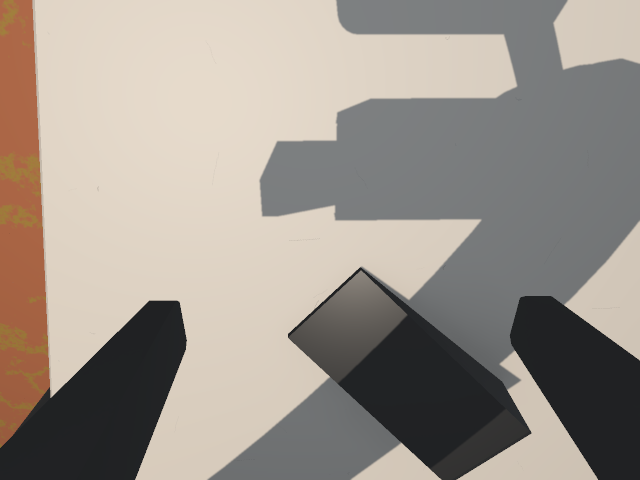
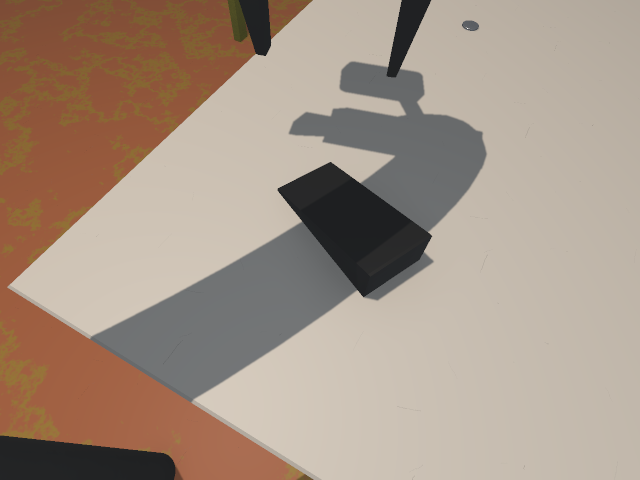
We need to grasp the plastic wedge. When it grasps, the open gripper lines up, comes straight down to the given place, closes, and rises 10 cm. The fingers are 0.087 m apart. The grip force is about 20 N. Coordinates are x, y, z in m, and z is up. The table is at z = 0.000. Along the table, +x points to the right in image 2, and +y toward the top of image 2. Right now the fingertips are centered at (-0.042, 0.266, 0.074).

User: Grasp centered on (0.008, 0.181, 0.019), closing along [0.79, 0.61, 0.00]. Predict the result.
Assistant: A finger hits the plastic wedge on the way in.
